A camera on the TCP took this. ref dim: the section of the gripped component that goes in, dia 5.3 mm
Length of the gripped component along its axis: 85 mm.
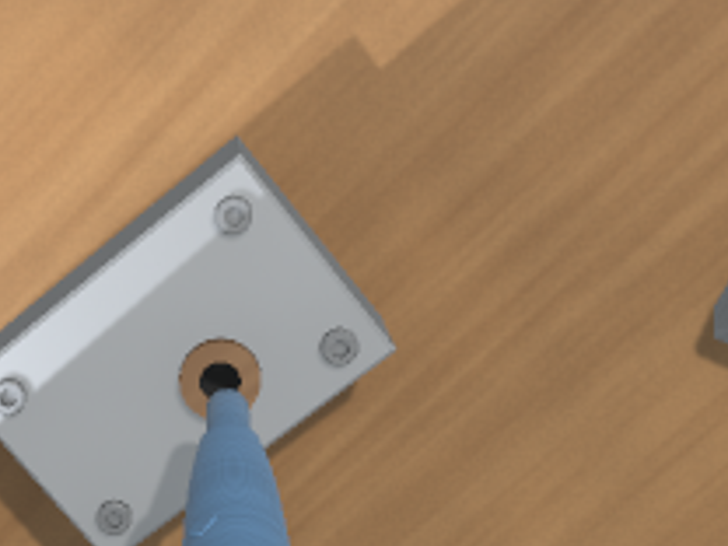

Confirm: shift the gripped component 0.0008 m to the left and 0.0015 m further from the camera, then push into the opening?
Yes. It's already straight, so go ahead.
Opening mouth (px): (220, 381)
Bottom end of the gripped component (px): (227, 409)
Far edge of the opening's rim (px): (221, 401)
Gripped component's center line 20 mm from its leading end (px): (230, 461)
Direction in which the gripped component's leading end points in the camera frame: [0.08, -0.35, 0.93]
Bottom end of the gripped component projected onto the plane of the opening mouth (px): (225, 370)
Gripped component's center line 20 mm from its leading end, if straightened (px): (230, 461)
